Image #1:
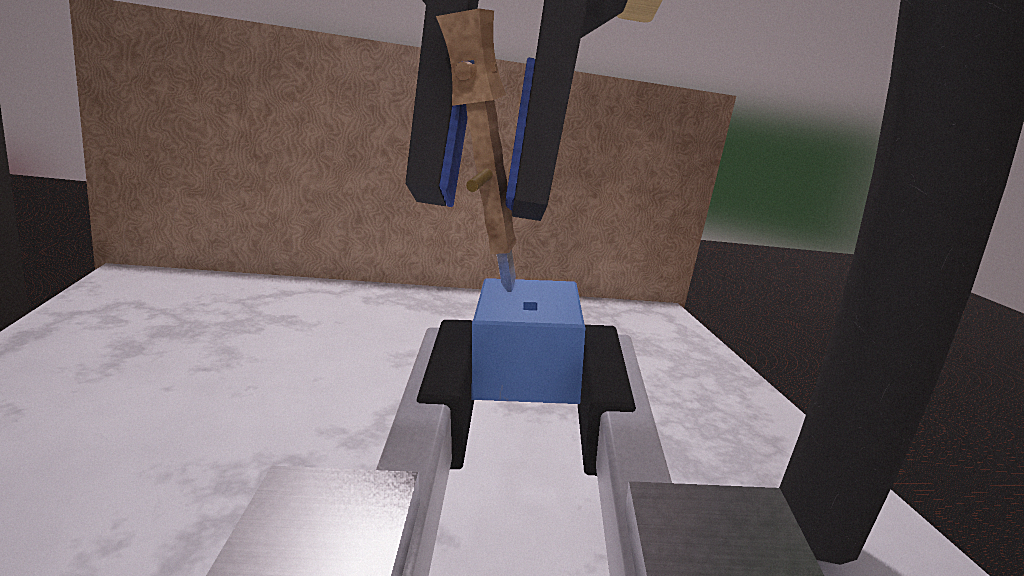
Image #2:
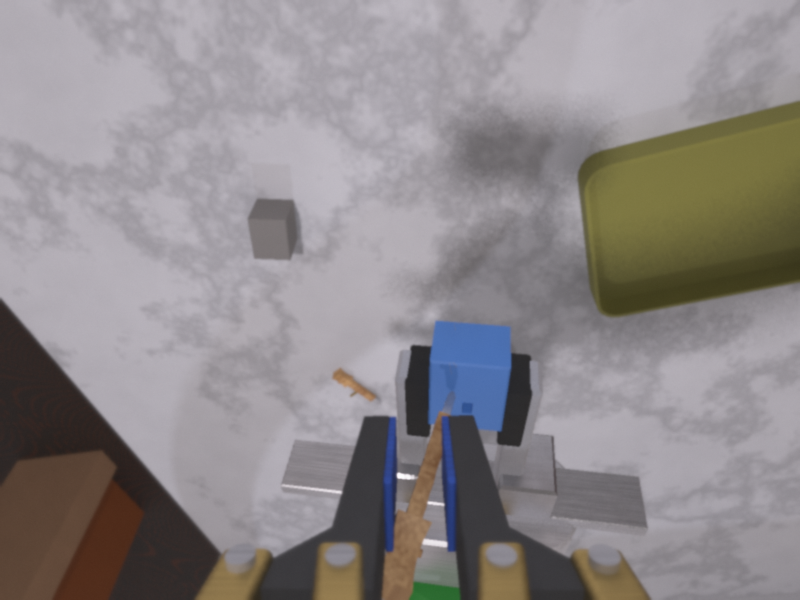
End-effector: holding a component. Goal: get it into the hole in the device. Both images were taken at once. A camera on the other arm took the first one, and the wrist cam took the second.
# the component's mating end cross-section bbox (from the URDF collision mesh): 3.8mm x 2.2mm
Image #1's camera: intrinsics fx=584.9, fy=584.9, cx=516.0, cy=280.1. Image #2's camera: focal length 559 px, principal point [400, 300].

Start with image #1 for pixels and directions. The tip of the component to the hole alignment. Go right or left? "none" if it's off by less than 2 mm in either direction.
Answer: right
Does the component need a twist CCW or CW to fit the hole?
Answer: It needs a 12° twist CCW.
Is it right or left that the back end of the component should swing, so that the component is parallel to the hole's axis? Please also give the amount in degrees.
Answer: 10° right
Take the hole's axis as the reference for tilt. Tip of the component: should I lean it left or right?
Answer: Left.
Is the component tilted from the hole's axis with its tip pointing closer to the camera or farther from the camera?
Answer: farther
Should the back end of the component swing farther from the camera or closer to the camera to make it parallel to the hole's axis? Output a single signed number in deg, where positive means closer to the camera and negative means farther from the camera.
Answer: -3
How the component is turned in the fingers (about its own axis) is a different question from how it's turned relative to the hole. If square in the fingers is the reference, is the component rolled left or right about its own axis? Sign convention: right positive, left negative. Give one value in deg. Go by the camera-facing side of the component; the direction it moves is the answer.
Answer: -12
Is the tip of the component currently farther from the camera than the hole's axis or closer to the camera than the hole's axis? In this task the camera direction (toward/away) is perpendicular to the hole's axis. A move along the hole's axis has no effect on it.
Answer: farther
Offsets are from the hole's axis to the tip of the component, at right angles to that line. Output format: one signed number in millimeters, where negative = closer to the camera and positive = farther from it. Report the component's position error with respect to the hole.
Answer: 7
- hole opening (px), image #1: [530, 306]
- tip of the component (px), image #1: [510, 290]
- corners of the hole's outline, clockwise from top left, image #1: [523, 301], [537, 302], [537, 310], [523, 309]
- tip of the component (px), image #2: [452, 393]
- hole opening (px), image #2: [467, 408]
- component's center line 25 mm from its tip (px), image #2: [426, 474]
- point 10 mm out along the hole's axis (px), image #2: [465, 438]
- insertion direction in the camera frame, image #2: [0.14, -0.62, 0.77]
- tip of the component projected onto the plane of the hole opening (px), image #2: [452, 390]
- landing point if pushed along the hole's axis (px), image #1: [510, 294]
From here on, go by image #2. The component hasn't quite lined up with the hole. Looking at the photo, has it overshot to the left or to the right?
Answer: It has overshot to the left.
